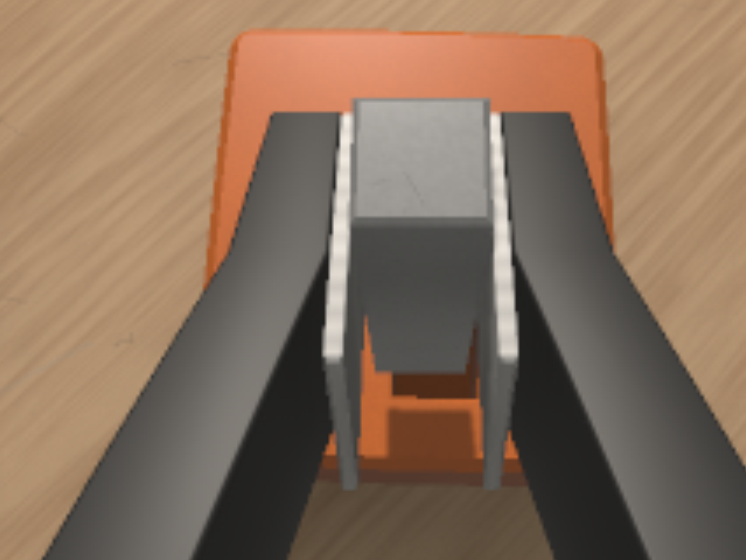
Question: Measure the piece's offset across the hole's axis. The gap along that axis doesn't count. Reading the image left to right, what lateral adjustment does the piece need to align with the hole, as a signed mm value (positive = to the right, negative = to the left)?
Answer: +2.5 mm

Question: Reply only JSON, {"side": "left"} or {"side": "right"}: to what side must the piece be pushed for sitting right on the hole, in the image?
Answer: {"side": "right"}

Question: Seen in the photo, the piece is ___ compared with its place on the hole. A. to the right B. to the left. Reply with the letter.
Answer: B
